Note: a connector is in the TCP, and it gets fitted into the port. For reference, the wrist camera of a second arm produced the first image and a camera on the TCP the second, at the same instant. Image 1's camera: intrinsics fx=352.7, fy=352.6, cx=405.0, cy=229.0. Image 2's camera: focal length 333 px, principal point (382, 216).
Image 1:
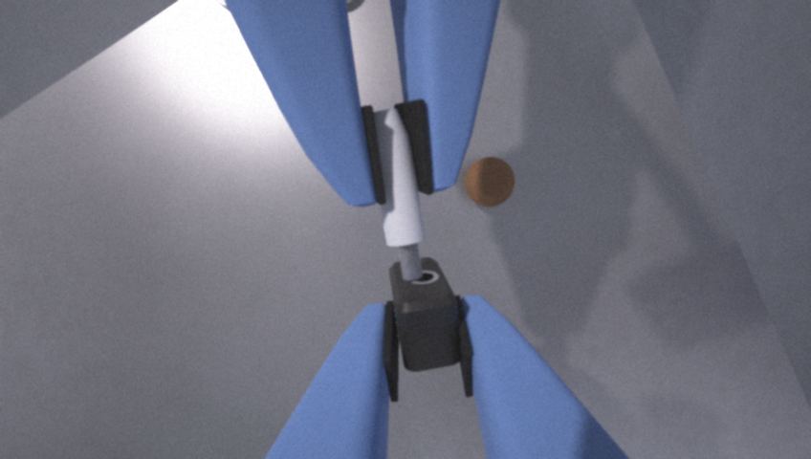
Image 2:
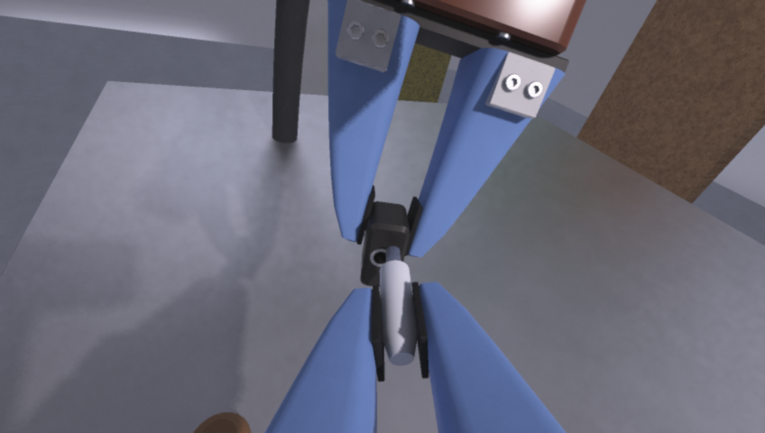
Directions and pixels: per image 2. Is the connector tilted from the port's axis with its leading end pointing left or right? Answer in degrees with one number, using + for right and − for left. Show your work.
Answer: Leading end at (392, 249)
30 mm back along its center line: (398, 315)
If it were straight, that would be at (396, 306)
The difference has a component of 1.0 px right
At about 3.21 px/mm, that's 1.0 / 3.21 = 0.3 mm
Its tail end leans asin(0.3 / 30) = 1° that way, so its leading end points left
=> -1

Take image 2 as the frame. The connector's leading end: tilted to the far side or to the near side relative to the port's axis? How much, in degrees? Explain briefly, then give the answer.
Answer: Leading end at (392, 249)
30 mm back along its center line: (398, 315)
If it were straight, that would be at (396, 306)
The difference has a component of 10.0 px to the far side
At about 2.34 px/mm, that's 10.0 / 2.34 = 4.3 mm
Its tail end leans asin(4.3 / 30) = 8° that way, so its leading end points to the near side
=> 8° to the near side

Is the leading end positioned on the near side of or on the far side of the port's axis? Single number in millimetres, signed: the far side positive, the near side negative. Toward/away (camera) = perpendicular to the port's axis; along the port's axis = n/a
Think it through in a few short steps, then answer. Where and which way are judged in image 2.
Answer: Image 2: leading end at (392, 249), port at (380, 257)
Image 1: leading end at (413, 279), port at (423, 277)
Let g be the gap along the axis, d the offset away from image 2's camera, and s the offset to the right in image 2
s ≈ 4.8 mm
In image 2 it looks -3.0 mm out along the axis: 0.6 g + 0.8 d - 0.02 s = -3.0
In image 1 it looks -0.3 mm out along the axis: 0.9 g + 0.41 d - 0.13 s = -0.3
Solving: g = 3.1 mm, d = -5.9 mm
=> -5.9
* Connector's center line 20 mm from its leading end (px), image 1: (400, 207)
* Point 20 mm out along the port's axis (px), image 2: (381, 292)
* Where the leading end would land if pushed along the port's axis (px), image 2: (392, 245)
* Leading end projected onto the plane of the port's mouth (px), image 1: (414, 289)
